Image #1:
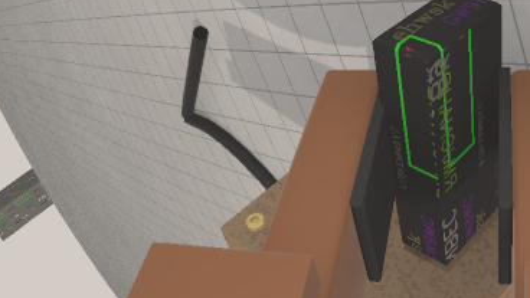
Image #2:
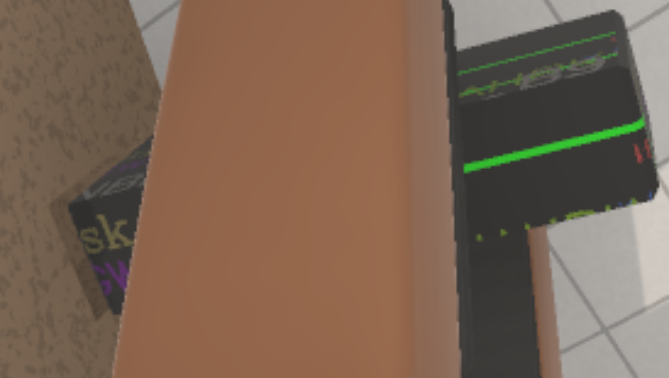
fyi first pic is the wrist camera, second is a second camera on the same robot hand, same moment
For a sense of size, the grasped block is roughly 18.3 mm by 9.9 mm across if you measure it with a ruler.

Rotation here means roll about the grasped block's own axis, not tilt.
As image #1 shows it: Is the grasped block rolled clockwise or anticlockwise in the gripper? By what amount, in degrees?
Clockwise, 32°

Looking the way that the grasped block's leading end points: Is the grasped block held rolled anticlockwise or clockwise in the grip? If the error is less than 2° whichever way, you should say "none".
Clockwise

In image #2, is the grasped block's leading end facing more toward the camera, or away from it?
Away
